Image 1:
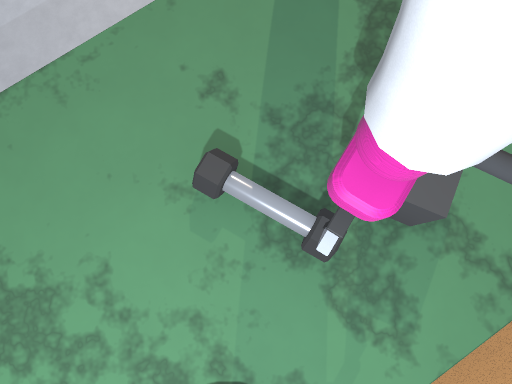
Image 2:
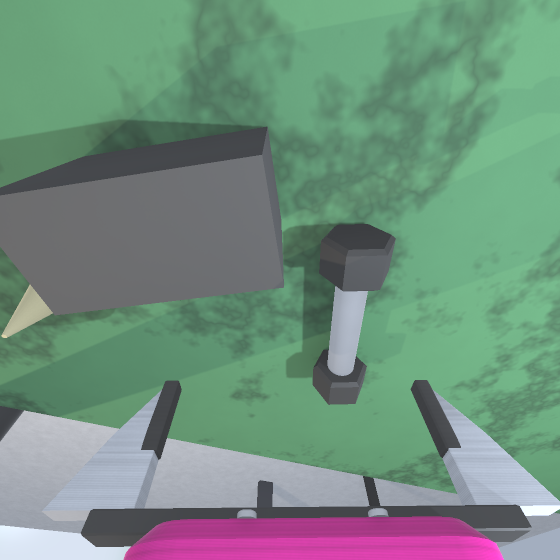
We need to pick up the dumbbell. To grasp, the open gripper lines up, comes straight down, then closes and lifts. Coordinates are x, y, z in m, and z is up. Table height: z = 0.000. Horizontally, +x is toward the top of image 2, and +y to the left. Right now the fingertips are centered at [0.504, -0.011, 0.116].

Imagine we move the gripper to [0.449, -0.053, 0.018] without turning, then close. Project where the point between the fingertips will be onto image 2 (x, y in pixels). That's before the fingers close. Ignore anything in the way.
[337, 321]

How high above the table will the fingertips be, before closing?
0.018 m

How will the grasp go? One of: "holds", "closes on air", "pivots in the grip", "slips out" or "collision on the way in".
holds

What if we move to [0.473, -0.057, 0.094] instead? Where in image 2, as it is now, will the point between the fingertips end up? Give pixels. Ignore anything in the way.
[373, 383]

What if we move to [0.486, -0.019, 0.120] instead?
[315, 415]
